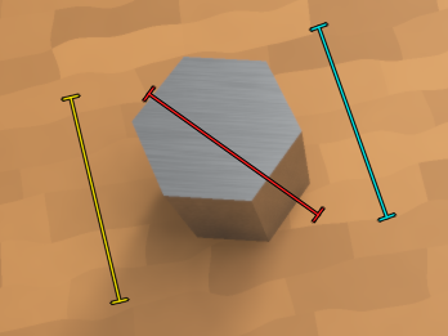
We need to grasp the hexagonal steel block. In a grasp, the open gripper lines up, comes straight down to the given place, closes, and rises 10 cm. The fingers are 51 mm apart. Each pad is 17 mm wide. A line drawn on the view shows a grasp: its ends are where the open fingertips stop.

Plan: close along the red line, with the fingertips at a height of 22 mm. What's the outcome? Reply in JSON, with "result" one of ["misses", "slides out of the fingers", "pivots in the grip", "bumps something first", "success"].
{"result": "success"}
